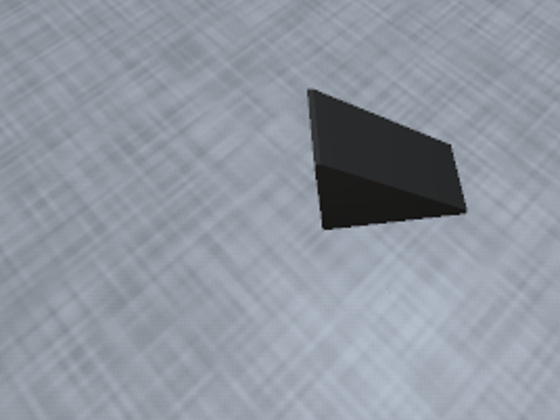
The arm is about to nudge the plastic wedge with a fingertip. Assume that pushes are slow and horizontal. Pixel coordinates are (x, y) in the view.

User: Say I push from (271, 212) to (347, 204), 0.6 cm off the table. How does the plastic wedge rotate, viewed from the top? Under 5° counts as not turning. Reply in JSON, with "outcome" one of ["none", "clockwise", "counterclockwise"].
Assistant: {"outcome": "counterclockwise"}
